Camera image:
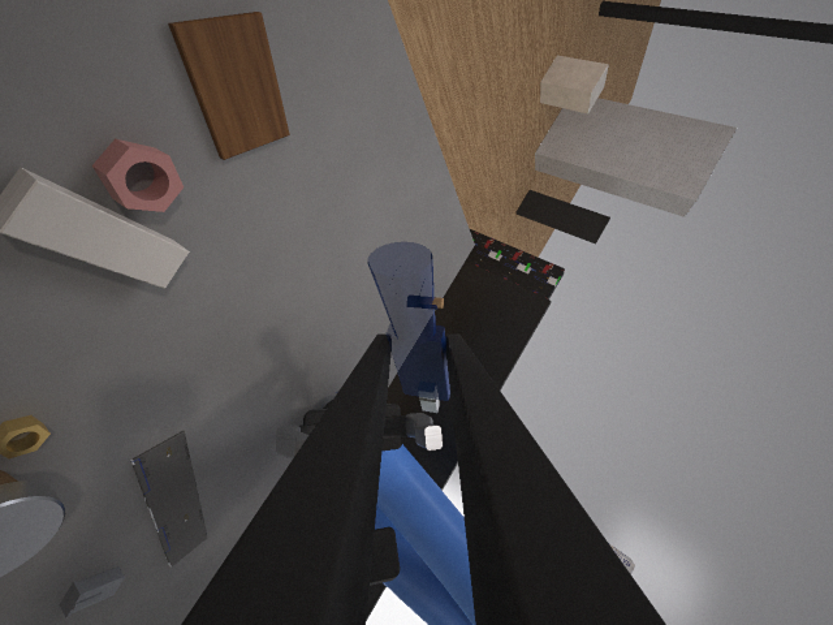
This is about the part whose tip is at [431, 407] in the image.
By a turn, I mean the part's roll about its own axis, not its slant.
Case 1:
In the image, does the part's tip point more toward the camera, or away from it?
Away
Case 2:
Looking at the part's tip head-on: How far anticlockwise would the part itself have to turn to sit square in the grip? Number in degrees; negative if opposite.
-14
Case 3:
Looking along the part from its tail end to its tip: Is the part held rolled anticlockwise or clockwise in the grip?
Clockwise
